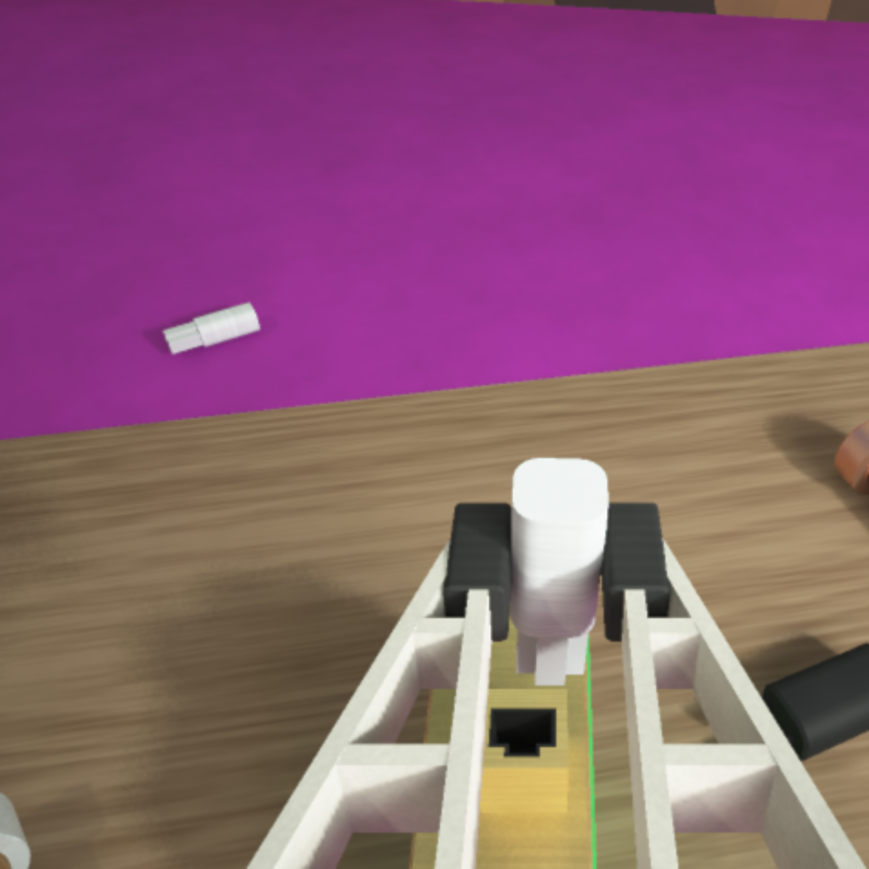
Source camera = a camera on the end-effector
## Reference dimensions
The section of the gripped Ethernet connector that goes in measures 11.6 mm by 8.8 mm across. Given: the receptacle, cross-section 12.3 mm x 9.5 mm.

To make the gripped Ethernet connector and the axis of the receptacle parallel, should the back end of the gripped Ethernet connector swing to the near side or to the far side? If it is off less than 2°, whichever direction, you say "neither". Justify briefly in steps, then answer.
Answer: If it were straight, the gripped Ethernet connector would be seen about 34° from end-on
It's seen about 33° from end-on
Its back end leans 34 - 33 = 1° to the near side, so its bottom points to the far side
So: neither

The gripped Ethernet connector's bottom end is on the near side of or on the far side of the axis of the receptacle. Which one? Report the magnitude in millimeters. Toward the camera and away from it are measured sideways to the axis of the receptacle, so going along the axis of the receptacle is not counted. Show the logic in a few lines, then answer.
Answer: Bottom at [550, 658], receptacle at [522, 727]
Gap along the axis ≈ 38.3 mm
Pushed straight in, it lands at [550, 765]
Its miss has a component of 39.5 px to the near side
Scale that way ≈ 4.49 px/mm
Offset = 39.5 / 4.49 = 8.8 mm
So: 8.8 mm to the near side

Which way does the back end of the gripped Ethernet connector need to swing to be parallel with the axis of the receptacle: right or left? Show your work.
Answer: Bottom at [550, 658]
30 mm back along its center line: [556, 548]
If it were straight, that would be at [549, 545]
The difference has a component of 7.6 px right
At about 6.56 px/mm, that's 7.6 / 6.56 = 1.2 mm
Its back end leans asin(1.2 / 30) = 2° that way, so its bottom points left
So: left
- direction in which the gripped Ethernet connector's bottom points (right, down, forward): [-0.04, 0.73, 0.68]
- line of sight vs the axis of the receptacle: 30°
